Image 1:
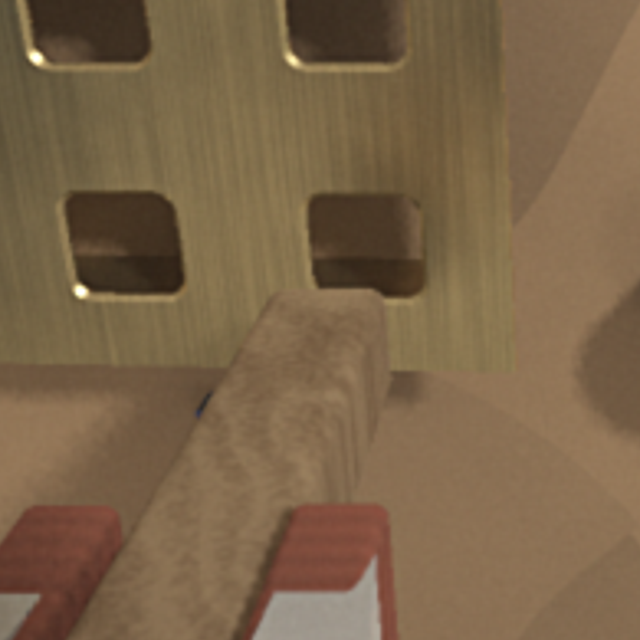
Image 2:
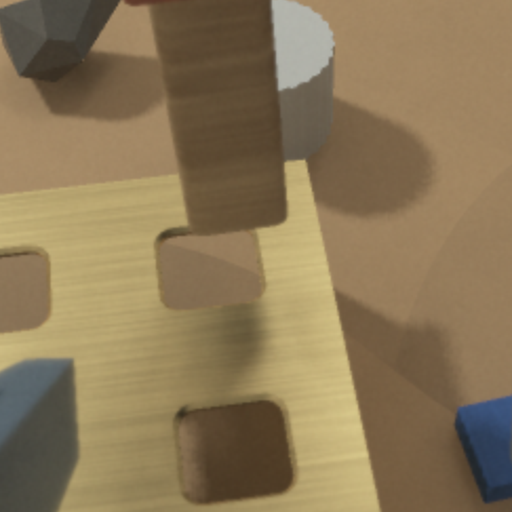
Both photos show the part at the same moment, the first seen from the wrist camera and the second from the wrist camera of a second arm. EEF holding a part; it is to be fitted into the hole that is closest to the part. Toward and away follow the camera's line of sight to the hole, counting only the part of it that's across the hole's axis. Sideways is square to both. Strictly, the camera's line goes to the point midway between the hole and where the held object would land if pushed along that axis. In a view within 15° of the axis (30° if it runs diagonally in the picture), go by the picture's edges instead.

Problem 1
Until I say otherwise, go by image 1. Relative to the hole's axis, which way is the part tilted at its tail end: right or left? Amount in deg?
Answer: Right, 1°
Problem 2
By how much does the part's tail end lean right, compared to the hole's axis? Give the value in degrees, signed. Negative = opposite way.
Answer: 1
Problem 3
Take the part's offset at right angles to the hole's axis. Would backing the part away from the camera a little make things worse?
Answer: Yes
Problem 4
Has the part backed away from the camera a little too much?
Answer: Yes
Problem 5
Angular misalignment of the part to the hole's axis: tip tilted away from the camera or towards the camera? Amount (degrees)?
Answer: Away, 3°
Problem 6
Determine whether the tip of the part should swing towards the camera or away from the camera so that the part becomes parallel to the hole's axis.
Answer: Towards
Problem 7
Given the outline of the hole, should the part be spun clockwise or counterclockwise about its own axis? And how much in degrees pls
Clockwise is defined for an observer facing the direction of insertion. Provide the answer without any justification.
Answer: 0°
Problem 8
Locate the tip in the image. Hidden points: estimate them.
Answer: [330, 342]
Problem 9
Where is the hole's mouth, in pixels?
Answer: [364, 250]
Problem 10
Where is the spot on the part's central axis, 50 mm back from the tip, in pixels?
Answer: [212, 607]
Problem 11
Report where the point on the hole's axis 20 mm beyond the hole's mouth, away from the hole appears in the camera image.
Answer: [327, 318]
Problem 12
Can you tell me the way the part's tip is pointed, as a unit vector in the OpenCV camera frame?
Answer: [0.01, -0.32, 0.95]
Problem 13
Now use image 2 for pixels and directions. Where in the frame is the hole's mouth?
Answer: [209, 264]
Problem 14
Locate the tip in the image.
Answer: [234, 194]
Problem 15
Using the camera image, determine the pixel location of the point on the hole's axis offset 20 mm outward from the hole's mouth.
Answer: [200, 183]
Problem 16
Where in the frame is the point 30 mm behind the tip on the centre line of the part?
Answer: [213, 38]
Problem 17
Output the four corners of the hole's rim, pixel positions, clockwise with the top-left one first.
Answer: [157, 233], [251, 221], [263, 296], [165, 309]
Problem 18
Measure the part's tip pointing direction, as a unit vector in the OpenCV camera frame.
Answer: [0.05, 0.59, 0.80]
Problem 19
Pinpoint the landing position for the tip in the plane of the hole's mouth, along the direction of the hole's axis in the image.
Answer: [239, 264]
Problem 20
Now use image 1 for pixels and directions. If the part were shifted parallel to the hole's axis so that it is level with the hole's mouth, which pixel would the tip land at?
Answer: [361, 281]
